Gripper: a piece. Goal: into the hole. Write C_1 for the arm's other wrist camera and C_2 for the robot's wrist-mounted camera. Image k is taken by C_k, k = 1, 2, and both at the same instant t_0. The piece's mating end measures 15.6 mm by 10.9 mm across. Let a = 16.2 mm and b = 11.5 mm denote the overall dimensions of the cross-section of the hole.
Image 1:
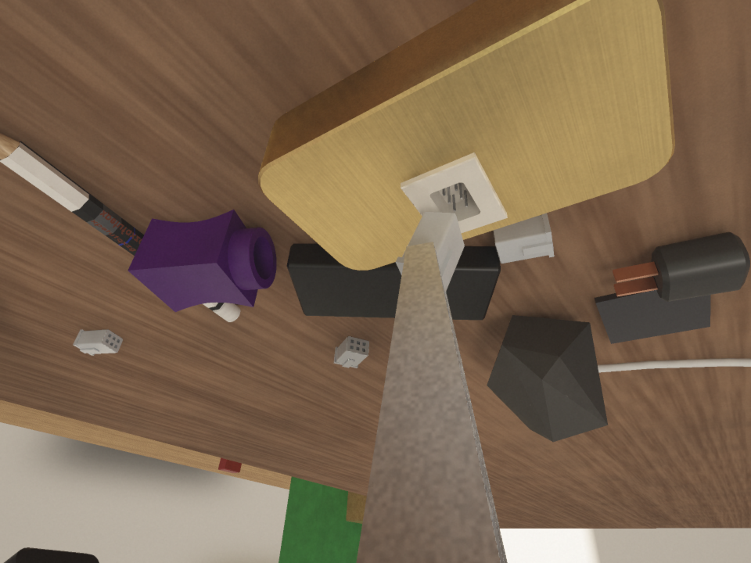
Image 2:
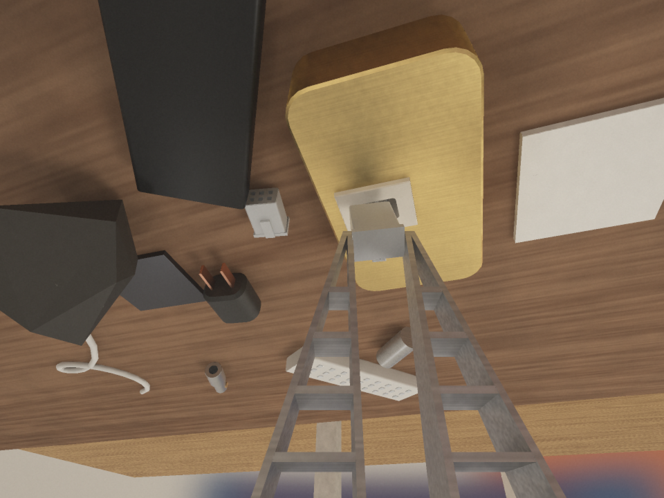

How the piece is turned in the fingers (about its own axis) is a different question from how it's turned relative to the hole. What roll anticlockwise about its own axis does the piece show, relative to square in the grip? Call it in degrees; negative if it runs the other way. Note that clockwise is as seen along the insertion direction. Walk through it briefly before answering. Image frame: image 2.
Across its leading end, its midline runs from (349, 218) to (390, 213)
Square in the fingers, that would run from (349, 216) to (390, 215)
So it's rolled about 5° anticlockwise
So: 5
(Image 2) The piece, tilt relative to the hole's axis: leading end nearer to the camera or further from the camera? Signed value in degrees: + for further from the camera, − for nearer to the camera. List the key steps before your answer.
If it were straight, the piece would be seen about 46° from end-on
It's seen about 26° from end-on
Its tail end leans 46 - 26 = 20° nearer to the camera, so its leading end points further from the camera
So: 20
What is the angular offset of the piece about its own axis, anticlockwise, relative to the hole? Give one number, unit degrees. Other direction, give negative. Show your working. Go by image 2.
Across its leading end, its midline runs from (349, 218) to (390, 213)
Matched to the hole, that would run from (350, 221) to (389, 210)
So it's rolled about 11° clockwise
So: -11
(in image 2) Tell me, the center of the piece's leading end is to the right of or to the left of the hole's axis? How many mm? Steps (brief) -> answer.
Leading end at (369, 216), hole at (377, 211)
Gap along the axis ≈ 6.8 mm
Pushed straight in, it lands at (369, 203)
Its miss has a component of 7.8 px to the left
Scale that way ≈ 2.53 px/mm
Offset = 7.8 / 2.53 = 3.1 mm
So: 3.1 mm left
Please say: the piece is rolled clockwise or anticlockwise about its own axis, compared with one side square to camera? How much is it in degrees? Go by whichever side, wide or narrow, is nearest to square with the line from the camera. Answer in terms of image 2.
13° clockwise
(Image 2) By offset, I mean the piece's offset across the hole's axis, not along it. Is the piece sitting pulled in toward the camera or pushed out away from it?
Pulled in toward the camera, 4.8 mm.
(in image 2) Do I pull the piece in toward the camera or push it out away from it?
Push it out away from the camera, 4.8 mm.
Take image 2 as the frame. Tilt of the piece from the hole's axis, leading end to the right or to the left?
left
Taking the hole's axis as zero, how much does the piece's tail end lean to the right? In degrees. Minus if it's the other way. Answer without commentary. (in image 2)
6
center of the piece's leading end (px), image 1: (444, 229)
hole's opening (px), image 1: (455, 204)
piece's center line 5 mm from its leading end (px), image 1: (439, 240)
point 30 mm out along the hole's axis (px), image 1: (461, 280)
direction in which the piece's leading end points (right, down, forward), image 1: [0.40, -0.77, 0.49]
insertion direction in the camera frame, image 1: [0.05, -0.82, 0.56]
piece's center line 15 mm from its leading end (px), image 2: (375, 234)
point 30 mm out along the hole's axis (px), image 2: (382, 272)
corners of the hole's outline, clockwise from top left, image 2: (354, 205), (395, 197), (399, 217), (361, 224)
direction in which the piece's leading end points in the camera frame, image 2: [-0.05, -0.49, 0.87]
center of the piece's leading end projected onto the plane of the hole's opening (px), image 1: (443, 213)
